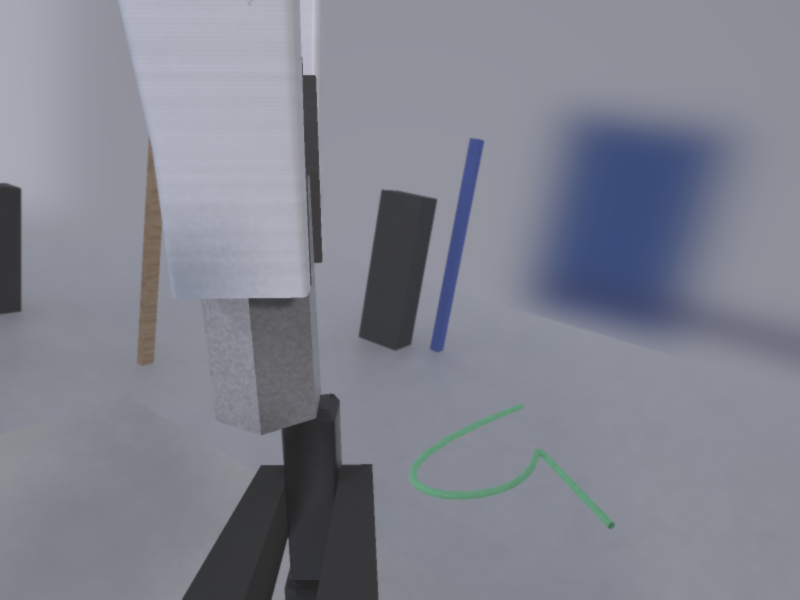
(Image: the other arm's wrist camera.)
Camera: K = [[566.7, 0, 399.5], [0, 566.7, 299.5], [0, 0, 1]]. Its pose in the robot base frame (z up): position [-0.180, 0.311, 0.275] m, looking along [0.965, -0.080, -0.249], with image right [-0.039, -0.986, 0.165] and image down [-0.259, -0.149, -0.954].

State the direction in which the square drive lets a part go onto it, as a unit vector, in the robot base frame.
[-0.01, -0.17, -0.99]
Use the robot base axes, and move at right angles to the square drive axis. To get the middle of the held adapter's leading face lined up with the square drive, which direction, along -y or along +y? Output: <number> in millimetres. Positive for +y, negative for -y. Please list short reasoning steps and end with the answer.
Move right ≈ 7.0 mm, along [0.17, -0.97, 0.17]
Move to the far side ≈ 2.4 mm, along [0.99, 0.16, -0.04]
y: 7.0 × -0.97 + 2.4 × 0.16 = -6.4 mm
Answer: -6.4
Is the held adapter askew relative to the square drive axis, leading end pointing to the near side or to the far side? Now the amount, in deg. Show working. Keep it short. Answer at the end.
If it were straight, the held adapter would be seen about 66° from end-on
It's seen about 61° from end-on
Its back end leans 66 - 61 = 5° to the near side, so its leading end points to the far side
Answer: Far side, 5 deg
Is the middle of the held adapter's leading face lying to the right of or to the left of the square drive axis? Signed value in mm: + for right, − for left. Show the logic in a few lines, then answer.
Leading end at [271, 406], square drive at [310, 401]
Gap along the axis ≈ 0.8 mm
Pushed straight on, it lands at [271, 410]
Its miss has a component of 40.0 px left
Scale that way ≈ 5.76 px/mm
Offset = 40.0 / 5.76 = 6.9 mm
Answer: -6.9
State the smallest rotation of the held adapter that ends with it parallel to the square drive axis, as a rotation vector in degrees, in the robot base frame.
[0, 4, -1]
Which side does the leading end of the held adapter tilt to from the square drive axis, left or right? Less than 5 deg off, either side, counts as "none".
none
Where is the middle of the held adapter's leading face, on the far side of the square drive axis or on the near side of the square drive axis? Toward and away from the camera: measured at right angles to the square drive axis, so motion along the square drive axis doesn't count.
Near side
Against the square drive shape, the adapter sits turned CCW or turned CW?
CCW
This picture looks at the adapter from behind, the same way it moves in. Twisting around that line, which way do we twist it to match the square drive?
Clockwise.
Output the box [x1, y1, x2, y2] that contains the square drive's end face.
[285, 392, 334, 411]
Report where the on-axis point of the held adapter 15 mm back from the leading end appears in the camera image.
[264, 325]
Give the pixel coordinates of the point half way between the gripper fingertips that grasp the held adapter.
[261, 273]
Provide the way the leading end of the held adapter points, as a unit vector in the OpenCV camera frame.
[0.00, 0.95, 0.32]
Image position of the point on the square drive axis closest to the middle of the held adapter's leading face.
[310, 397]
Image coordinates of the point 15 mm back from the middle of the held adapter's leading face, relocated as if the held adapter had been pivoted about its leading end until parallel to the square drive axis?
[265, 323]
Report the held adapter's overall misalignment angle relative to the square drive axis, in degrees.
4 deg
